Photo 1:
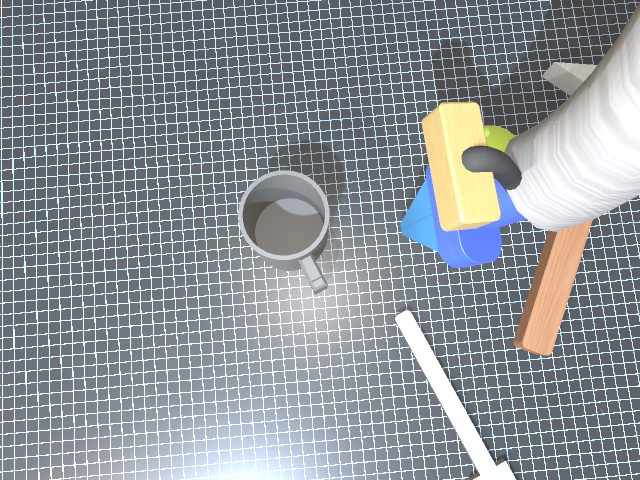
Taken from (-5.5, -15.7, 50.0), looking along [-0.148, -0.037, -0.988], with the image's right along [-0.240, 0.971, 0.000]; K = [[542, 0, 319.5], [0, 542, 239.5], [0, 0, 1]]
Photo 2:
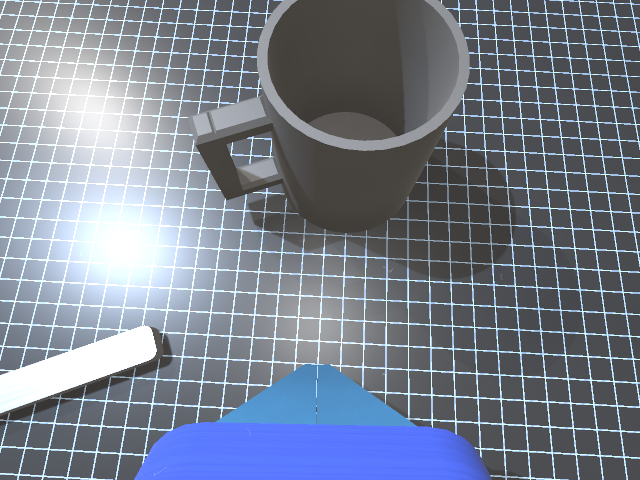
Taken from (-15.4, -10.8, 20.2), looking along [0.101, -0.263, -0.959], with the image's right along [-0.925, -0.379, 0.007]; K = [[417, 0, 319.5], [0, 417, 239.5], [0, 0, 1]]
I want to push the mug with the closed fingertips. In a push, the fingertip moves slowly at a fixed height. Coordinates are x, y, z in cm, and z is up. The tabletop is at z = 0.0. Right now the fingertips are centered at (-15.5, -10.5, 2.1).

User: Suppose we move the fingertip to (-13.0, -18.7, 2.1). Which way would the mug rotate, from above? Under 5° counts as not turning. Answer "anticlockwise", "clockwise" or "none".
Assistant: none

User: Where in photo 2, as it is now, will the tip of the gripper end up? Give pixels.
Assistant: (335, 181)

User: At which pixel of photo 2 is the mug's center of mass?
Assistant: (338, 136)

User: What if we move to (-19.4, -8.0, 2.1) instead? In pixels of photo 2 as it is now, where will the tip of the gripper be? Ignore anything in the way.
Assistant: (387, 471)

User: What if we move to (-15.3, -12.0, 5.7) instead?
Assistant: (327, 327)
